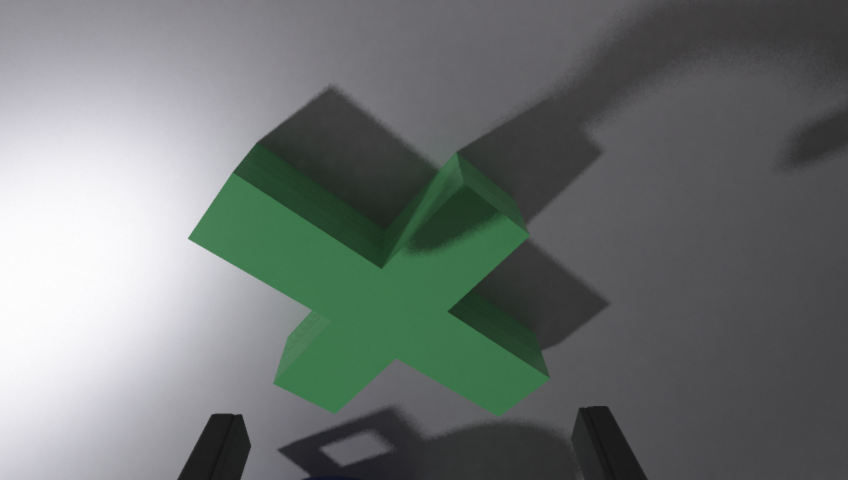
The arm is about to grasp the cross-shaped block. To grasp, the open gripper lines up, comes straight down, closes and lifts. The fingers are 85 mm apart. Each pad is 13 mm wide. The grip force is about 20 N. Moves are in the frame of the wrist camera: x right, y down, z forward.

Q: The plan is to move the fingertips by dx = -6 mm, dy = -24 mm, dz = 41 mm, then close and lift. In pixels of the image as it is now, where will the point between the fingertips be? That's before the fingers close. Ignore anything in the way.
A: (397, 309)

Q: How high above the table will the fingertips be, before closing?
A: 22 mm

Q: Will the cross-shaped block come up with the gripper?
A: Yes.

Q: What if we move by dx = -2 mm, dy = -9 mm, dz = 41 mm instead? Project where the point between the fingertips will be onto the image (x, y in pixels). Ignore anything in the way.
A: (409, 353)
